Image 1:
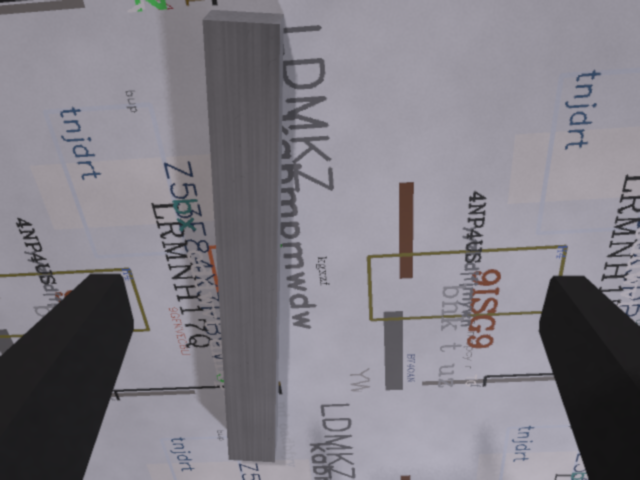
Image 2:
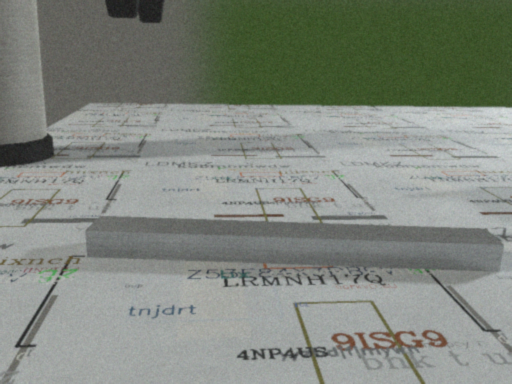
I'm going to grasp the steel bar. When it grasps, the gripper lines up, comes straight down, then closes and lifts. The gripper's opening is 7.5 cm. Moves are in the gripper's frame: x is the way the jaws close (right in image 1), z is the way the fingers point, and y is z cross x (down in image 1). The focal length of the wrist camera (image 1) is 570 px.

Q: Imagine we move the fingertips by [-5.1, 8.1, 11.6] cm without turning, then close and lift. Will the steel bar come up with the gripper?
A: Yes.
